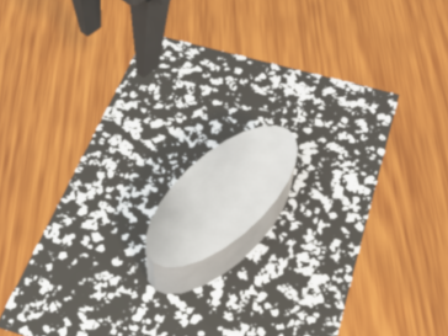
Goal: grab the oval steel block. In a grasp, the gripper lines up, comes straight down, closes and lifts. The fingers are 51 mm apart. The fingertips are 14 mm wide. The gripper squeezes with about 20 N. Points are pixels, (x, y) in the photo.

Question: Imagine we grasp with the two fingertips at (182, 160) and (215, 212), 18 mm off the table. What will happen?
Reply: A finger hits the oval steel block on the way in.
